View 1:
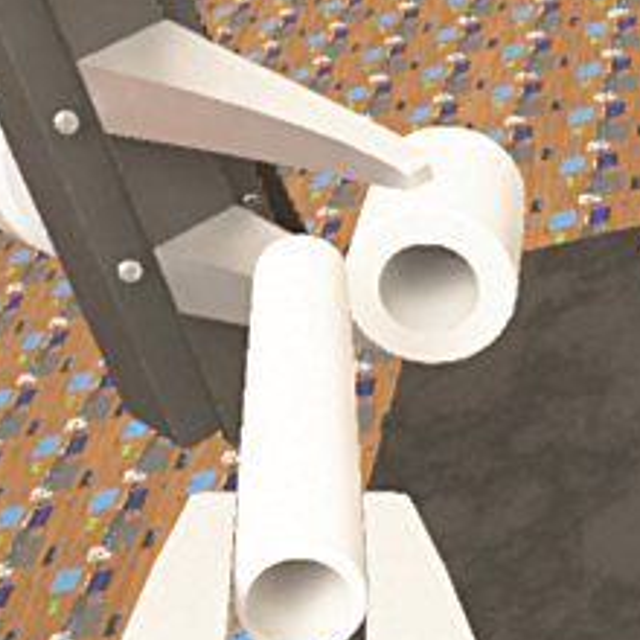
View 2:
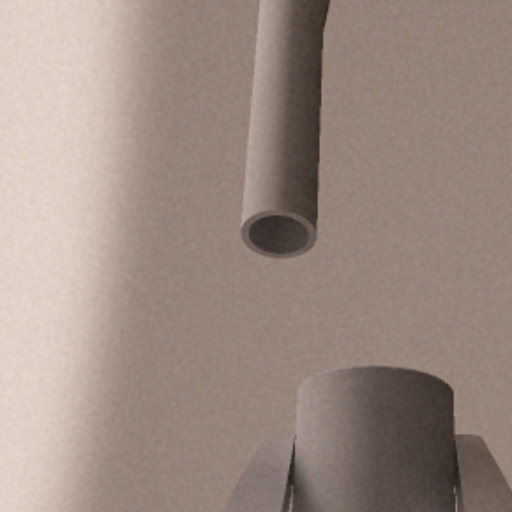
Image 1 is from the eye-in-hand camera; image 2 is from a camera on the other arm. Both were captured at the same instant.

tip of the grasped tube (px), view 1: (302, 279)
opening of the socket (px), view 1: (428, 288)
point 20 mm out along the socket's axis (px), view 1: (415, 354)
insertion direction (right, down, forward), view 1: [0.11, -0.51, 0.85]
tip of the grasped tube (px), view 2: (278, 235)
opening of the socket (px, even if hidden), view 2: (375, 392)
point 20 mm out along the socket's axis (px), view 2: (378, 286)
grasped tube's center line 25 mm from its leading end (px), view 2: (285, 128)
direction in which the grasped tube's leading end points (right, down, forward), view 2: [0.01, 0.85, -0.53]
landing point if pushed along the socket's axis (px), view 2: (270, 368)
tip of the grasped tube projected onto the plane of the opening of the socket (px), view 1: (328, 205)

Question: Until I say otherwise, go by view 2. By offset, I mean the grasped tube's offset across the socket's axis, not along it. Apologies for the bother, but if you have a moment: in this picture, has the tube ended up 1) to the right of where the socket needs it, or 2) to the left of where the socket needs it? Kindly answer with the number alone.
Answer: 2

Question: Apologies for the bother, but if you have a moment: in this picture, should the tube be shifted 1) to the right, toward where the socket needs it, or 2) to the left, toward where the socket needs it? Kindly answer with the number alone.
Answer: 1

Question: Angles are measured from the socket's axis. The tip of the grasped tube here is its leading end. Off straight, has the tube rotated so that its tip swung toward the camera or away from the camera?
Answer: Toward the camera

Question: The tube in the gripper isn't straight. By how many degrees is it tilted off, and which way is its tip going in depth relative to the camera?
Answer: 10.3°, tip toward the camera

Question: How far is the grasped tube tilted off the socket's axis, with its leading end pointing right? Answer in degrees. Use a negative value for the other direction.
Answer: 0.9

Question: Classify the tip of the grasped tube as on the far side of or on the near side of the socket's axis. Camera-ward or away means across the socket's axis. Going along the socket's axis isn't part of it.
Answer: near side

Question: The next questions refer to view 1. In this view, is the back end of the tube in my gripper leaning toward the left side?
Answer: No

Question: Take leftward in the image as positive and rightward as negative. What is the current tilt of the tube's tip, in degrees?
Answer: 8.0°
